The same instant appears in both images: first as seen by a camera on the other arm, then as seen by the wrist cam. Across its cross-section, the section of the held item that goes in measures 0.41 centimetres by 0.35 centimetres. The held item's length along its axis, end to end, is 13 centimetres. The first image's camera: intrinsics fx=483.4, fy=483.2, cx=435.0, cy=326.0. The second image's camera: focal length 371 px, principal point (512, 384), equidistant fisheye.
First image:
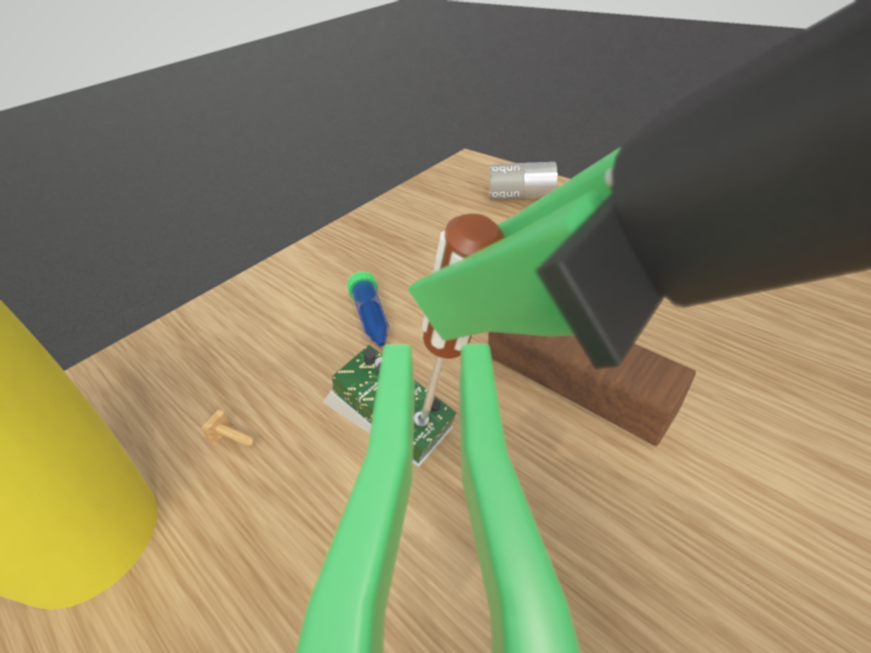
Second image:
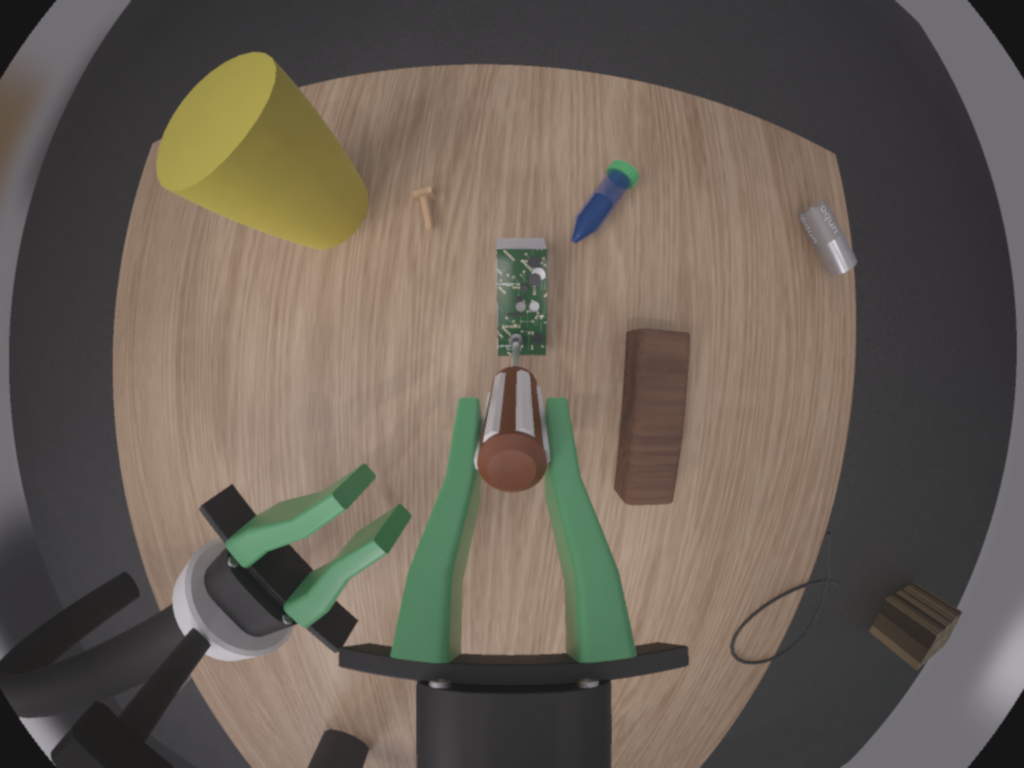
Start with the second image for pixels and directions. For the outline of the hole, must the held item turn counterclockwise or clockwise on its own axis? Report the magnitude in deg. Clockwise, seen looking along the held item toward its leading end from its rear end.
Can't tell exactly from this view: somewhere between 6 degrees clockwise and 27 degrees counterclockwise. A closer look or another angle would help.
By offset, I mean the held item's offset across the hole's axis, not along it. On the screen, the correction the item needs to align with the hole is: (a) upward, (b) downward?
(a) upward
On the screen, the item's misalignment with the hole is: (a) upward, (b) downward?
(b) downward
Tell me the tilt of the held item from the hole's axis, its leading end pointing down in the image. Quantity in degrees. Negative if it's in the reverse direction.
0
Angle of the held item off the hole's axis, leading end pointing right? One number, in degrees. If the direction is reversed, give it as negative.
1
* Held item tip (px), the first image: (424, 416)
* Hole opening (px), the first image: (421, 418)
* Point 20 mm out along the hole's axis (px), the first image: (426, 400)
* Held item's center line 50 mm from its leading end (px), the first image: (438, 365)
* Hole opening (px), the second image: (516, 340)
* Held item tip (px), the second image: (516, 344)
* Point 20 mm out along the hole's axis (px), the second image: (516, 349)
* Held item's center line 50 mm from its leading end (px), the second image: (515, 371)
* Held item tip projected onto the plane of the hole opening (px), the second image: (516, 342)
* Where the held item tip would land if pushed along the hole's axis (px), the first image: (423, 419)
